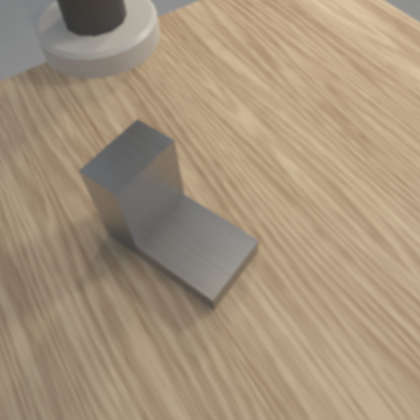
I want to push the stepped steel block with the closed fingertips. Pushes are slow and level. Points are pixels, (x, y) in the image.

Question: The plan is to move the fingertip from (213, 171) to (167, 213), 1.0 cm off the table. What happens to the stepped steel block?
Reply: It slides along with almost no turn.
